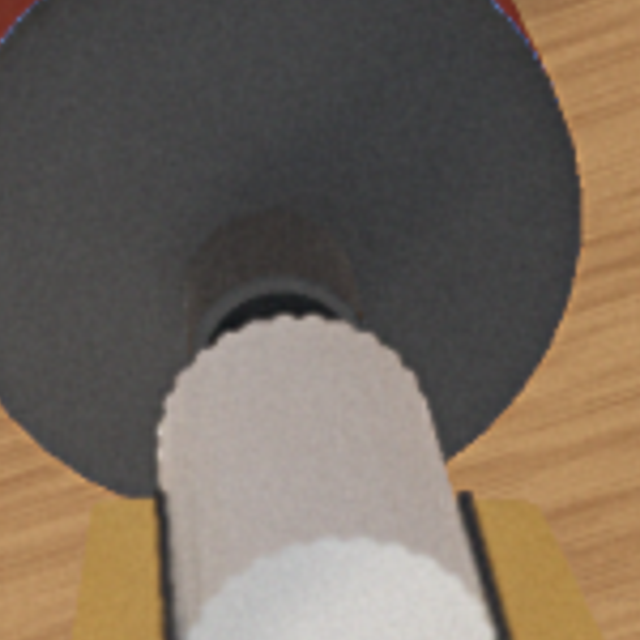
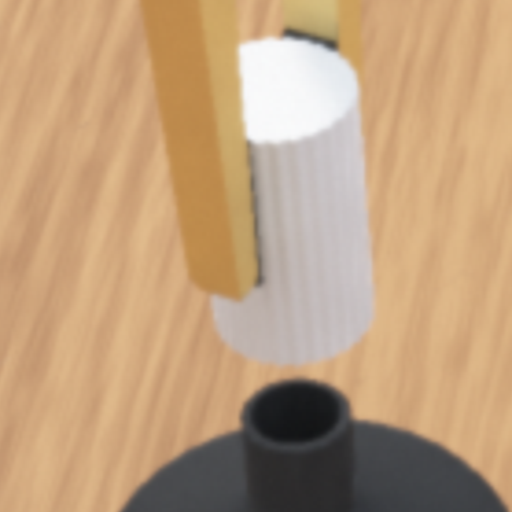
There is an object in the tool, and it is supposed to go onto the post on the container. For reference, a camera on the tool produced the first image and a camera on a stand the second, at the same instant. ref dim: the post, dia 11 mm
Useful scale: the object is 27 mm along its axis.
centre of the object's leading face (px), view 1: (293, 440)
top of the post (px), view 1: (279, 359)
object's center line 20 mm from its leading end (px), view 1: (325, 609)
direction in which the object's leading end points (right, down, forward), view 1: [0.01, -0.43, 0.90]
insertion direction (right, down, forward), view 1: [0.02, -0.43, 0.90]
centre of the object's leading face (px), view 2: (294, 312)
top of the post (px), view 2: (295, 413)
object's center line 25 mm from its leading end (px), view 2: (275, 106)
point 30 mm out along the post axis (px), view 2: (274, 174)
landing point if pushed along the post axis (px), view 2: (303, 415)
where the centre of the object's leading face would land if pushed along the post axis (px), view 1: (278, 347)
